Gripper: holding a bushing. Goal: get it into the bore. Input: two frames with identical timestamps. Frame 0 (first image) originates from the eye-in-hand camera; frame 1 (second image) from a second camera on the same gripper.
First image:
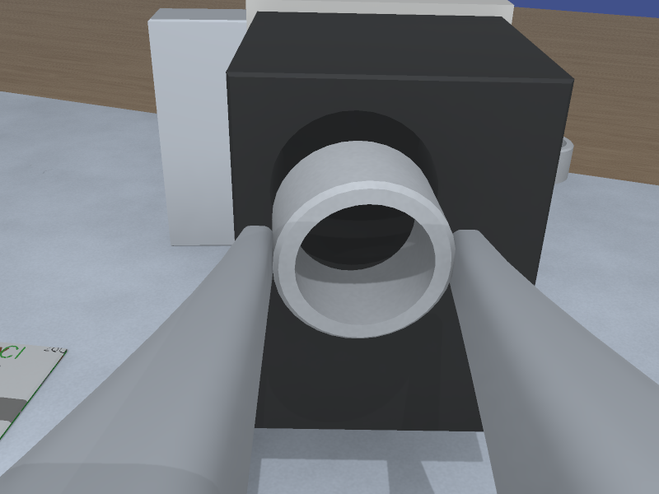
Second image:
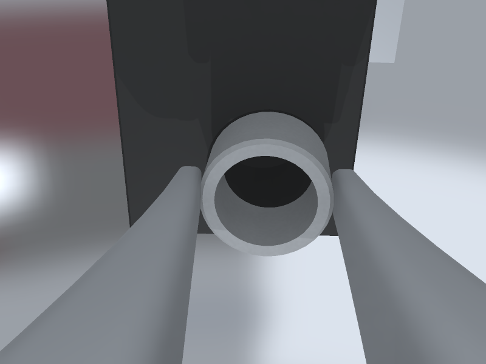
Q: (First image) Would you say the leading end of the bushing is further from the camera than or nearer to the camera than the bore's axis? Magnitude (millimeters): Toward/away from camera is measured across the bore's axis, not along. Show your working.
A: The first image: leading end at [353, 217], bore at [353, 192]
The second image: leading end at [268, 168], bore at [266, 166]
Let g be the gap along the axis, d the offset away from the first image's camera, and s the offset to the right in the first image
s ≈ -0.3 mm
In the first image it looks 4.1 mm out along the axis: 0.41 g + 0.91 d = 4.1
In the second image it looks 0.4 mm out along the axis: 0.45 g - 0.89 d - 0.02 s = 0.4
Solving: g = 5.2 mm, d = 2.2 mm
Final answer: 2.2 mm further
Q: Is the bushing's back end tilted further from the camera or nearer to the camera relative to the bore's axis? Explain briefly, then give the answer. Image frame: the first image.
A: If it were straight, the bushing would be seen about 26° from end-on
It's seen about 28° from end-on
Its back end leans 28 - 26 = 2° further from the camera, so its leading end points nearer to the camera
Final answer: Further
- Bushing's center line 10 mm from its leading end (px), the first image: [360, 247]
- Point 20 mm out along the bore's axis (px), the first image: [358, 249]
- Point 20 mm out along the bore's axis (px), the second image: [270, 211]
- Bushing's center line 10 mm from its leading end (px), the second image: [266, 189]
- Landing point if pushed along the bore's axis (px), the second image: [267, 158]
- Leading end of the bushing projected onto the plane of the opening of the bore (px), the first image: [352, 203]
